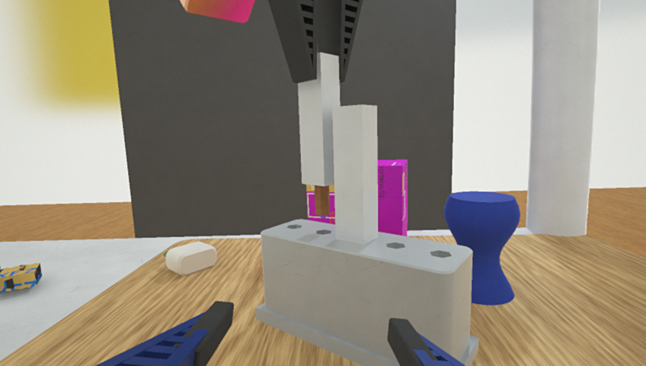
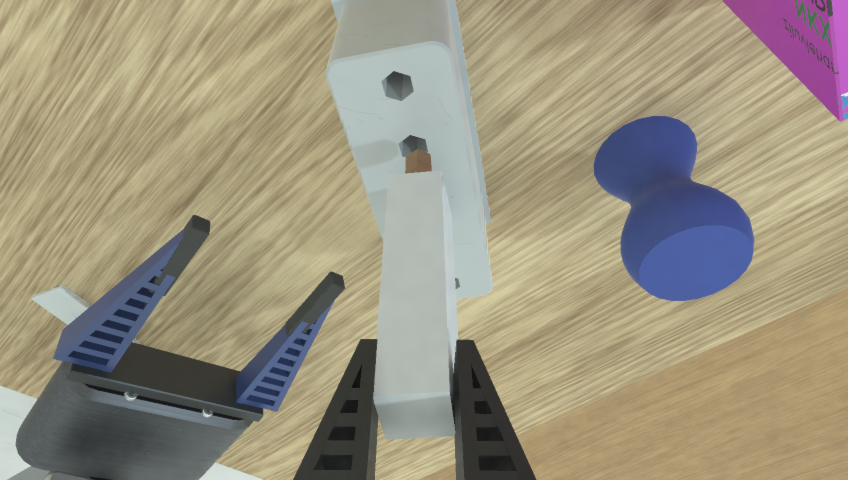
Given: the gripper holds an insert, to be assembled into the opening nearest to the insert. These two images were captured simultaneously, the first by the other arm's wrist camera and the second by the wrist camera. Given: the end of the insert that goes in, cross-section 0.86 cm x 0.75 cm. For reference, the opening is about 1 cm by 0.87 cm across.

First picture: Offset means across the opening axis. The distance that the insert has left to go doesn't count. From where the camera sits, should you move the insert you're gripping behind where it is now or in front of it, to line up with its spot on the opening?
In front
